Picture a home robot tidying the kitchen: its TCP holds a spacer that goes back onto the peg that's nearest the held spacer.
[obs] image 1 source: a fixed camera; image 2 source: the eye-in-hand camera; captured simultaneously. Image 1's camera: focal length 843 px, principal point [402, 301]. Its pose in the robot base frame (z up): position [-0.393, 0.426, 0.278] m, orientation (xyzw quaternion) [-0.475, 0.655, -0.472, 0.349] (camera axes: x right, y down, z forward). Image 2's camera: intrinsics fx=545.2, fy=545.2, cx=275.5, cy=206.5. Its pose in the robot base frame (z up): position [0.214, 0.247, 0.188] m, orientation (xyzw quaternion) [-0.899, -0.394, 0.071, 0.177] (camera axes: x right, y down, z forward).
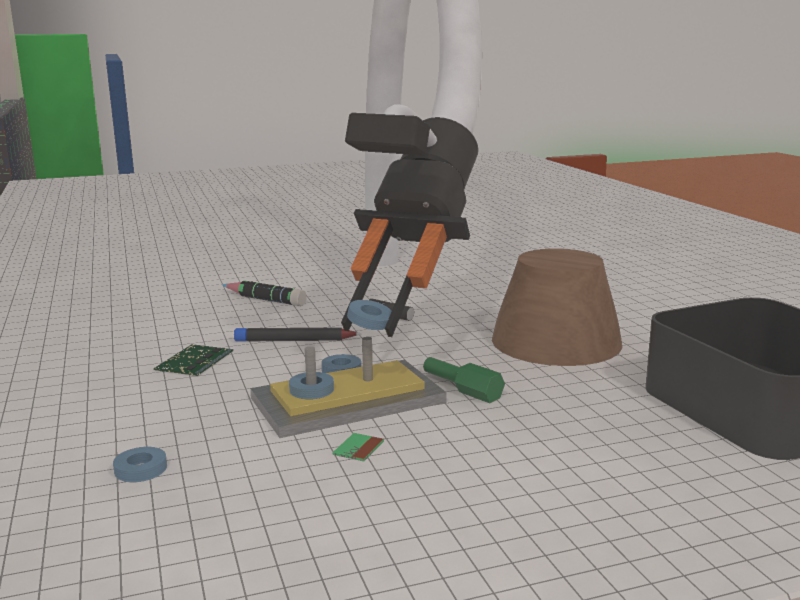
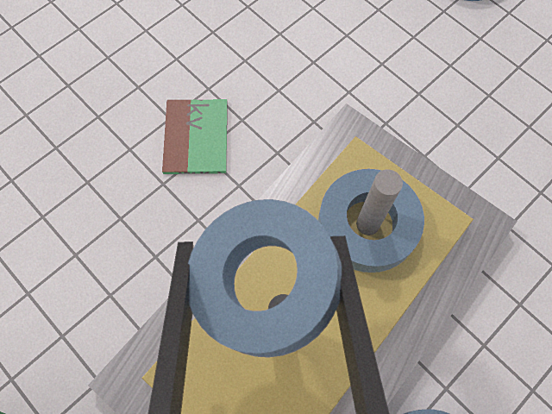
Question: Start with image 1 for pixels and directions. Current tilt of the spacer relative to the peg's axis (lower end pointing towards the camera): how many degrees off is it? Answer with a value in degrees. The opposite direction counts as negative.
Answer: -7
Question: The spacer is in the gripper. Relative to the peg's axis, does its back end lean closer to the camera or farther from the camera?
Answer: closer
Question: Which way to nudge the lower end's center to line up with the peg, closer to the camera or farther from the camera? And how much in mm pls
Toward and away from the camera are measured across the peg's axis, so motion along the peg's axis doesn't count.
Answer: 4.4 mm farther
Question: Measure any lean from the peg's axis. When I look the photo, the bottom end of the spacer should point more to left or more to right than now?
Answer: right
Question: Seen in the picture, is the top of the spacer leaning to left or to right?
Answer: right
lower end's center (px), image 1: [368, 319]
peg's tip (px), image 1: [367, 338]
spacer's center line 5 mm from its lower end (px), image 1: [370, 313]
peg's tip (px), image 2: [283, 309]
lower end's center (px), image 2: [269, 281]
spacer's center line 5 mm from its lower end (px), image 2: [263, 275]
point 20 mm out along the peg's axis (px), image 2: [285, 291]
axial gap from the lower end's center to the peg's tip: 17.0 mm
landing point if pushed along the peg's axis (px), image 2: [269, 297]
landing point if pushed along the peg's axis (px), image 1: [369, 340]
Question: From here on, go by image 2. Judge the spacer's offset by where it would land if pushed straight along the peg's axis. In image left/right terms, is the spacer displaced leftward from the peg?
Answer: Yes
